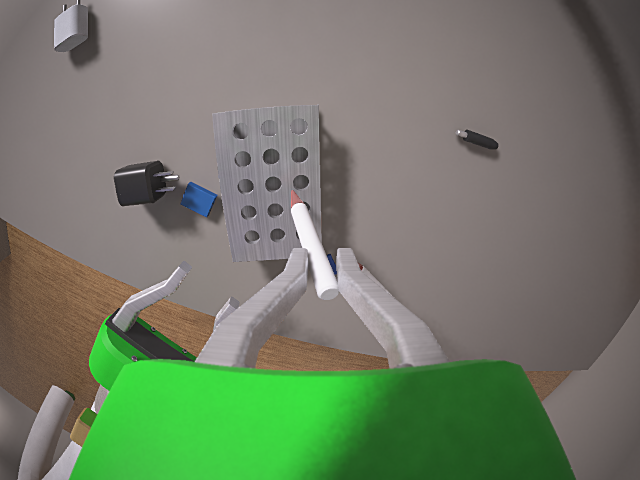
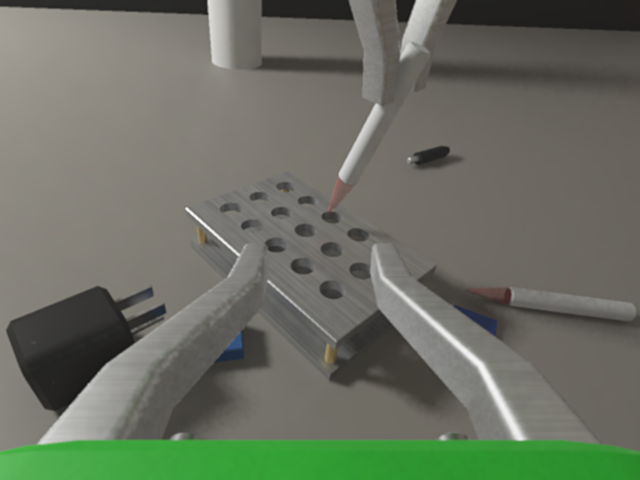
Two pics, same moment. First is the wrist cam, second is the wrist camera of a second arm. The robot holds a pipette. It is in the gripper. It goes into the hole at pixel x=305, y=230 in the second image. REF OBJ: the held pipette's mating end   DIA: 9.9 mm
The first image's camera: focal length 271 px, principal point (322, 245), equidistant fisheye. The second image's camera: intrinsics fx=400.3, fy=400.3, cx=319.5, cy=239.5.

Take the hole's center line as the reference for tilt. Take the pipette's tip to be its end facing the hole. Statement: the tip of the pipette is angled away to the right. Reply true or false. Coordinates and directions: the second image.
false

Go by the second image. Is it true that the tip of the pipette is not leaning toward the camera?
Yes

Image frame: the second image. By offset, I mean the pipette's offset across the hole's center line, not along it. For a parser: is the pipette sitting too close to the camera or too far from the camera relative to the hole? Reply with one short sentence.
It is too far from the camera.

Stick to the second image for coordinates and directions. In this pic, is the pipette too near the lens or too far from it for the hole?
Too far

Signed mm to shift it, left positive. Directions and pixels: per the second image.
11.8 mm
